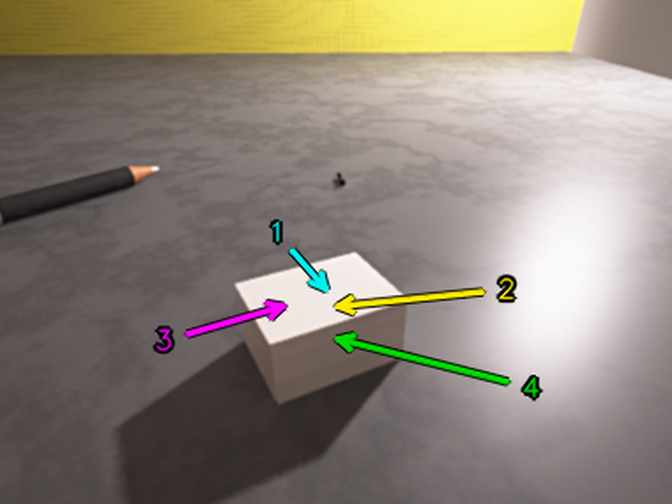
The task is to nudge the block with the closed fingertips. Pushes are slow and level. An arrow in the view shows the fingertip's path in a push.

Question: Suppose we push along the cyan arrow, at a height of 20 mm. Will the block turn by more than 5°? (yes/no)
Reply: yes
